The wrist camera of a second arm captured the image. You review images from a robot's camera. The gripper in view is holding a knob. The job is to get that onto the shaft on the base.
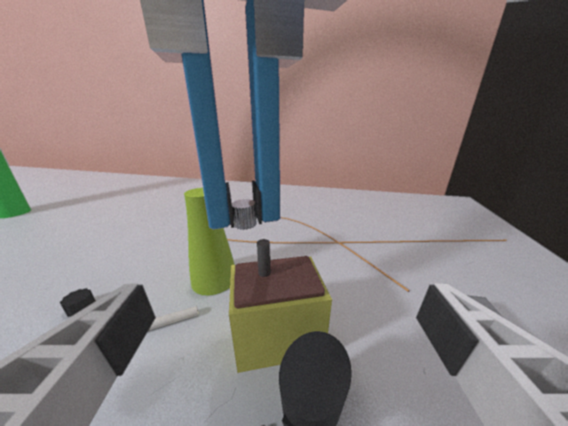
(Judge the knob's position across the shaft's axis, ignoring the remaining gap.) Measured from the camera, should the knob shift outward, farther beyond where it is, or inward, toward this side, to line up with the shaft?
Inward
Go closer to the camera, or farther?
Closer.
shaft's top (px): (263, 242)
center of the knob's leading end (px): (245, 224)
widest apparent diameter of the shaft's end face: 14 px
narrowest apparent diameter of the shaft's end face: 7 px
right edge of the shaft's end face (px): (269, 241)
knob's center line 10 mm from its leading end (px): (243, 210)
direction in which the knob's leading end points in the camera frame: [0.02, 0.91, 0.42]
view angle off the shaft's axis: 57.7°
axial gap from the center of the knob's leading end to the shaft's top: 10.0 mm
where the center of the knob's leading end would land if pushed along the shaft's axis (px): (246, 237)
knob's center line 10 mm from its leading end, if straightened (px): (244, 210)
